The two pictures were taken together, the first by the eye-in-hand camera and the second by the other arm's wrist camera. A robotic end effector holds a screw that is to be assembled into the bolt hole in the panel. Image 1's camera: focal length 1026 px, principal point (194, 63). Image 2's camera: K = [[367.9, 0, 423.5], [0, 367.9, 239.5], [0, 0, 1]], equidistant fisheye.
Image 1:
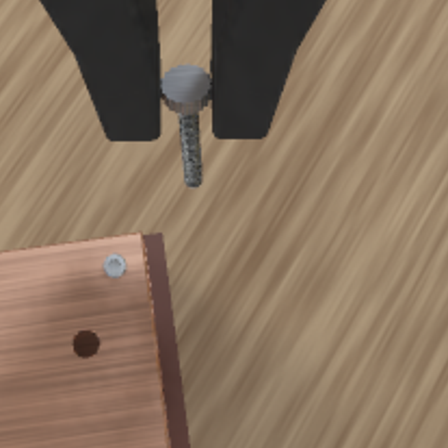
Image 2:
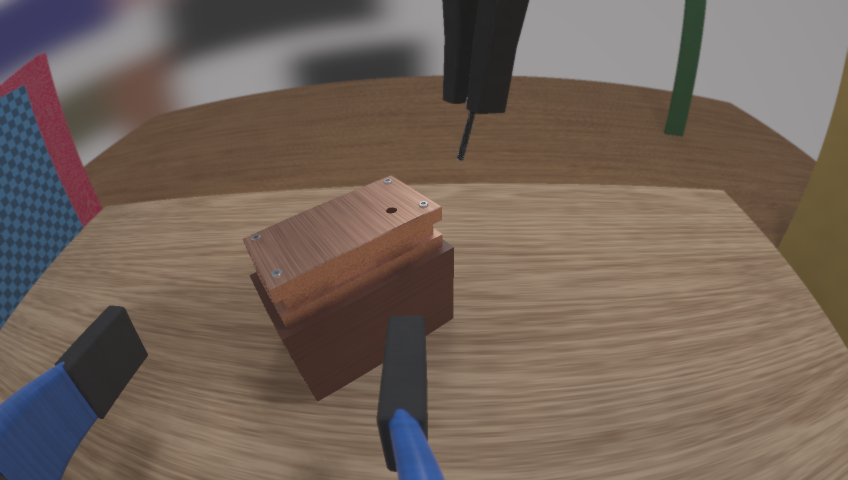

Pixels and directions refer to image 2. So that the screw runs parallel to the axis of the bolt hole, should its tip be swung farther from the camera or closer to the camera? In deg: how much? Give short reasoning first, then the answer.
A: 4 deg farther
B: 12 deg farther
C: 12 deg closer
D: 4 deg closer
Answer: Tip at (459, 160)
10 mm back along its center line: (466, 134)
If it were straight, that would be at (459, 135)
The difference has a component of 2.2 px farther from the camera
At about 1.04 px/mm, that's 2.2 / 1.04 = 2.1 mm
Its tail end leans asin(2.1 / 10) = 12° that way, so its tip points closer to the camera
Answer: B
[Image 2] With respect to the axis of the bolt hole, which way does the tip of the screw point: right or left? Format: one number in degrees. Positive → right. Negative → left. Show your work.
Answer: Tip at (459, 160)
10 mm back along its center line: (466, 134)
If it were straight, that would be at (459, 135)
The difference has a component of 7.6 px right
At about 2.7 px/mm, that's 7.6 / 2.7 = 2.8 mm
Its tail end leans asin(2.8 / 10) = 16° that way, so its tip points left
Answer: -16
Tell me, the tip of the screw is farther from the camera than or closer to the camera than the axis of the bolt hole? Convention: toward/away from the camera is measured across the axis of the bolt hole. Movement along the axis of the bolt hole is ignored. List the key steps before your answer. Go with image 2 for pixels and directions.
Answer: Tip at (459, 160), bolt hole at (391, 210)
Gap along the axis ≈ 24.4 mm
Pushed straight in, it lands at (459, 213)
Its miss has a component of 7.3 px closer to the camera
Scale that way ≈ 1.32 px/mm
Offset = 7.3 / 1.32 = 5.5 mm
Answer: Closer
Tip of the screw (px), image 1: (193, 181)
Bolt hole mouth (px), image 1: (86, 343)
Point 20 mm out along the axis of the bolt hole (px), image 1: (74, 331)
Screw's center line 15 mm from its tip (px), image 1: (189, 122)
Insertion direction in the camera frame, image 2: [0.05, 0.79, 0.61]
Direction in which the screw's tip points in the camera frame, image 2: [-0.23, 0.88, 0.41]
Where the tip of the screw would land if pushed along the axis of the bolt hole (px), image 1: (192, 214)
